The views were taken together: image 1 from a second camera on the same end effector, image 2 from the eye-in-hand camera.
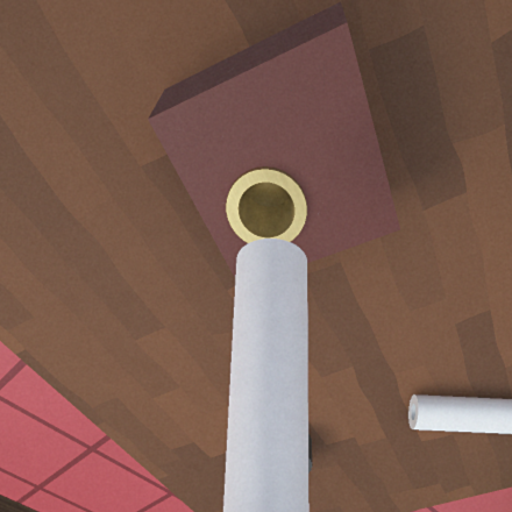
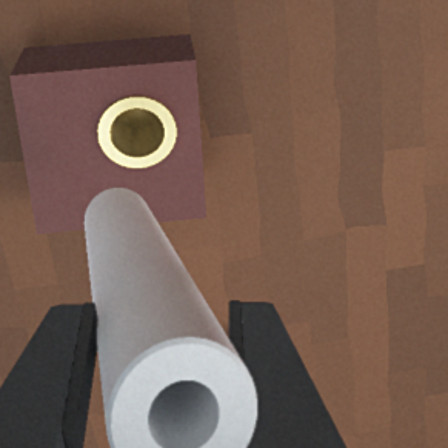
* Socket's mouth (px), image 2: [137, 133]
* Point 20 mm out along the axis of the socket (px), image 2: [136, 165]
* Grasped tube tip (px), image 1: [272, 262]
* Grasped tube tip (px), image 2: [117, 220]
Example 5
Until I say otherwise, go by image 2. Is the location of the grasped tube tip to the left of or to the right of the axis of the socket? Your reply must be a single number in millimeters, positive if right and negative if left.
-4.3
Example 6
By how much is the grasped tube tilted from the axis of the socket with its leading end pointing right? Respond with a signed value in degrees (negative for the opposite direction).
-5.3
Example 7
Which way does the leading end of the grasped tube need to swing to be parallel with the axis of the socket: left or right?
Right
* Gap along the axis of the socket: 38.5 mm
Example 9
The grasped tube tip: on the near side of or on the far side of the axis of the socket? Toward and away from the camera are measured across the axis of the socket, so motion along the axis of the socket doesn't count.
Far side
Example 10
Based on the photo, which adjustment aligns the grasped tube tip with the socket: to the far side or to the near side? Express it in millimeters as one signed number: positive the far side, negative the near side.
-5.2
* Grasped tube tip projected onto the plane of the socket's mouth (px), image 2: [122, 148]
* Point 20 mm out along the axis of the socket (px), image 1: [263, 246]
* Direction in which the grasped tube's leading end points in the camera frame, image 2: [-0.20, 0.01, 0.98]
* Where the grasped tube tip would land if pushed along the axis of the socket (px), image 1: [276, 189]
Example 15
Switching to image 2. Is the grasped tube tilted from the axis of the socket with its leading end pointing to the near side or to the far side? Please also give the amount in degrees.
Far side, 21.0 degrees
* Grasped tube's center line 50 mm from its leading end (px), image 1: [267, 476]
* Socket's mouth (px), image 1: [266, 211]
